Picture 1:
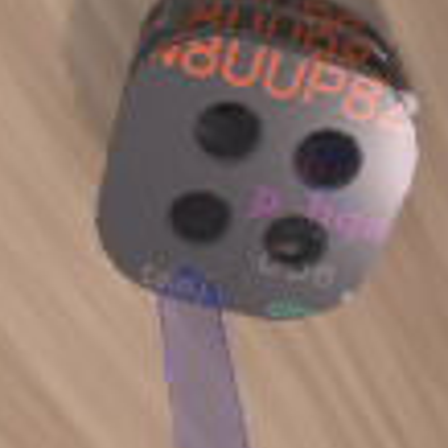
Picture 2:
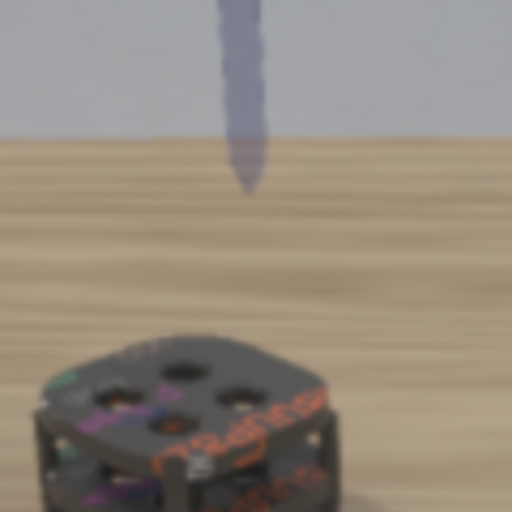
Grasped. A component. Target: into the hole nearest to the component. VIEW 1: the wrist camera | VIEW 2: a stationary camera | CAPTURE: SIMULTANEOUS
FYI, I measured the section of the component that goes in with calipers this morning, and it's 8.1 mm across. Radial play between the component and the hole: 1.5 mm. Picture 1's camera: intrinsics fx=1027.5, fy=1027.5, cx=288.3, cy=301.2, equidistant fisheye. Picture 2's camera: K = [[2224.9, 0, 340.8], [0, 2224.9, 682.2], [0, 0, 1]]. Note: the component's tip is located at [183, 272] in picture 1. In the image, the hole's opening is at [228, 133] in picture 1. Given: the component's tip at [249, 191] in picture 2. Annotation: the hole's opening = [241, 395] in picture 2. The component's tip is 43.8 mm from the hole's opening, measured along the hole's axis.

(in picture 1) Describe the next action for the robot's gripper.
Tilt the component's back end 7 deg to the left and 4 deg further from the camera, pivoting on its leading end. Move the component 6.0 mm to the right. Then guide it straight in.
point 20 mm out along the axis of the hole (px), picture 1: [227, 189]
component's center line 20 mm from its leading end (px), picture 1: [196, 355]
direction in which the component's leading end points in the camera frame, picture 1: [-0.17, -0.54, 0.83]
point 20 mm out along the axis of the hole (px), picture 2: [237, 308]
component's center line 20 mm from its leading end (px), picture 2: [244, 100]
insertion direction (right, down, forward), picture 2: [0.01, 0.85, 0.53]
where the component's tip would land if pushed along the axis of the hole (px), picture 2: [256, 385]
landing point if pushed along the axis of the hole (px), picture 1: [194, 132]
